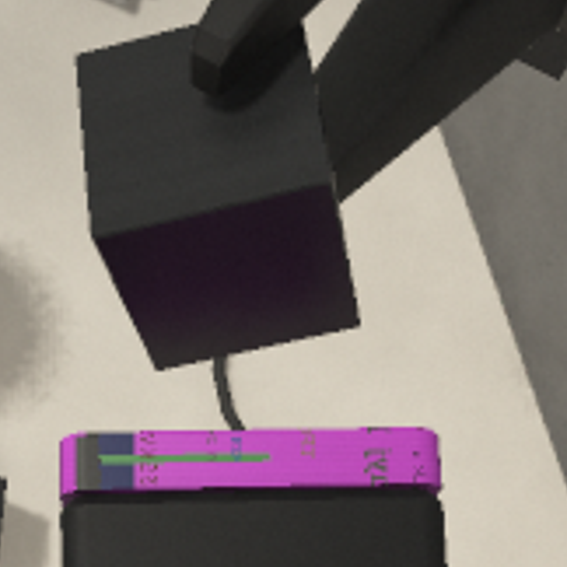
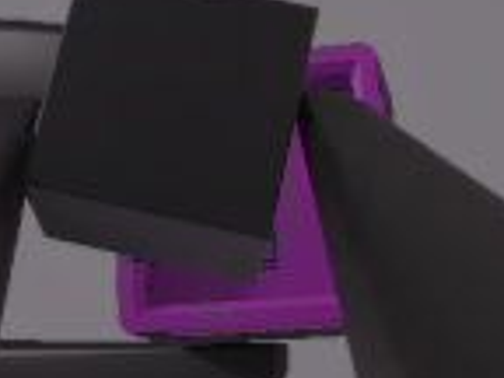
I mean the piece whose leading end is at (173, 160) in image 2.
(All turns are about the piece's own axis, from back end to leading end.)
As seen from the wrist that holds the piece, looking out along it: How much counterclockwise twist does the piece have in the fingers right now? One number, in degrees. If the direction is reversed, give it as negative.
-14
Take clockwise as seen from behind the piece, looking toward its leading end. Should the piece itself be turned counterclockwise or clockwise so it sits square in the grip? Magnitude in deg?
Counterclockwise, 14 degrees
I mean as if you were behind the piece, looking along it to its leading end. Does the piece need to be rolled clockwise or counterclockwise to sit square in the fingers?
Counterclockwise
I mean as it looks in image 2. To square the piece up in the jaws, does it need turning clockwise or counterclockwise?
Counterclockwise
